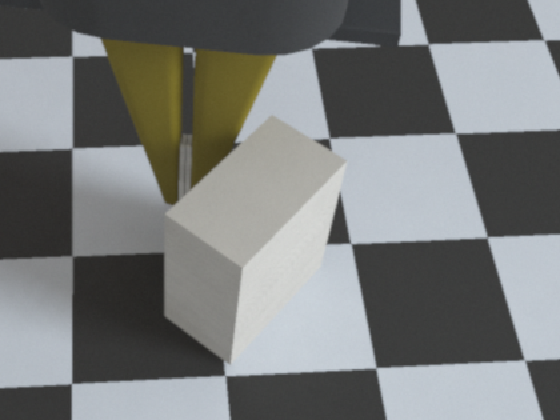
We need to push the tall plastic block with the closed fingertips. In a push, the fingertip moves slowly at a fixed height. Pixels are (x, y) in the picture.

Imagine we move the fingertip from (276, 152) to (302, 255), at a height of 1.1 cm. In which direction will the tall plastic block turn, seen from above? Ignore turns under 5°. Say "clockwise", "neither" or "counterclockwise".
clockwise
